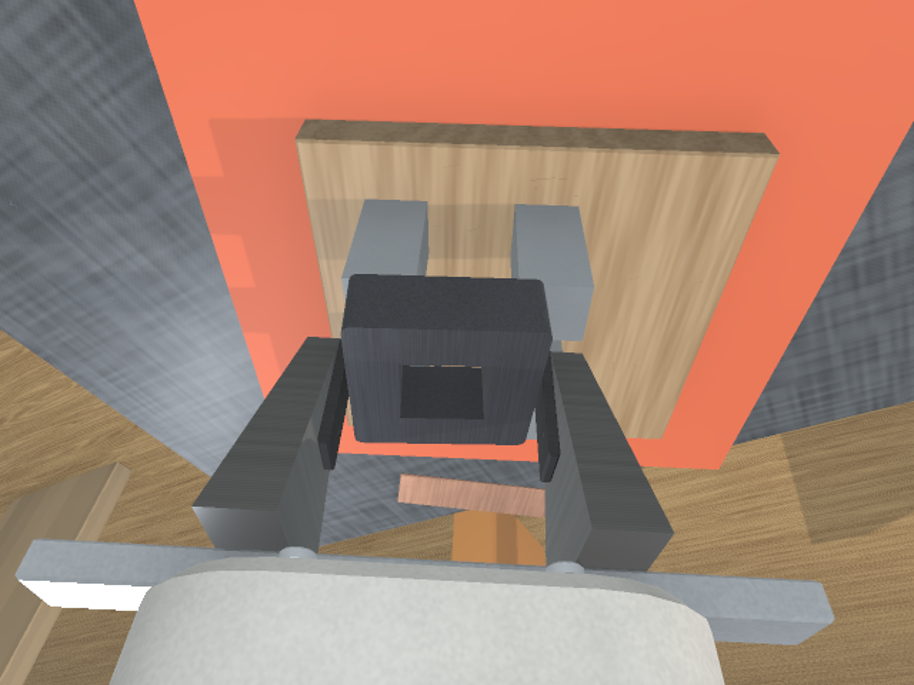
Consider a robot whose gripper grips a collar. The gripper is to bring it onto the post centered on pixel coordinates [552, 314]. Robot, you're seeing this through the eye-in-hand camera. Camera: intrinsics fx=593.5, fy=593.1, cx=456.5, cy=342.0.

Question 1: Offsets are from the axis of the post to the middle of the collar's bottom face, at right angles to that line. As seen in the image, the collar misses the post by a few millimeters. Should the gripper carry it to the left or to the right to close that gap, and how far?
To the right, 23.5 mm

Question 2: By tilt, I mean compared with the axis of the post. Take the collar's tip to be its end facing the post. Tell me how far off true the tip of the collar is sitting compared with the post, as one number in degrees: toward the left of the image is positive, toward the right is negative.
3°

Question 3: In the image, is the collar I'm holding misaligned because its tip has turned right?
No

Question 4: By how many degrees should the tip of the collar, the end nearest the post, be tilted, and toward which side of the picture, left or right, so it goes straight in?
3° to the right

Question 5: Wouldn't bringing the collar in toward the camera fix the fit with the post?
No

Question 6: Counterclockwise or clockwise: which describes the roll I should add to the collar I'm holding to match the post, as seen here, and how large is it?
Counterclockwise, 3°.

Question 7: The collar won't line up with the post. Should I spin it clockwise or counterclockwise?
Spin it 3° counterclockwise.

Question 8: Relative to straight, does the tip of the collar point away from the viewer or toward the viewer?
toward

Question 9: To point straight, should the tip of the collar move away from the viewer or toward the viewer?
away

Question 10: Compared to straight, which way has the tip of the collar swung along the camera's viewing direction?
Toward the camera
